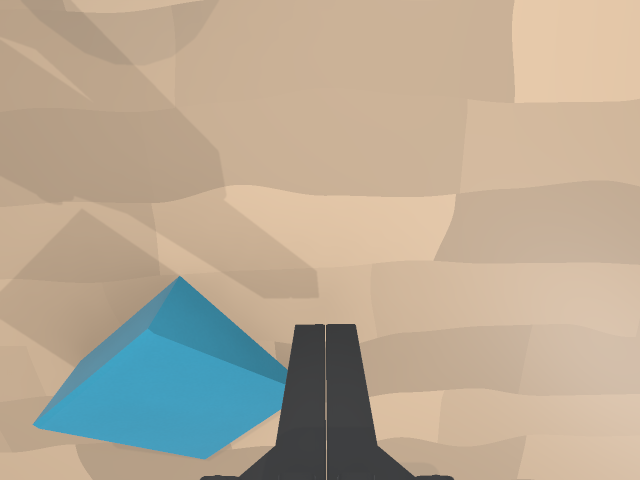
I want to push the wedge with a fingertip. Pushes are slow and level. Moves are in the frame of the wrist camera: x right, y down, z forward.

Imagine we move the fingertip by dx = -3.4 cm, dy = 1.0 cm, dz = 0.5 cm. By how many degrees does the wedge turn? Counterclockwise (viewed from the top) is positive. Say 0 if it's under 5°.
0
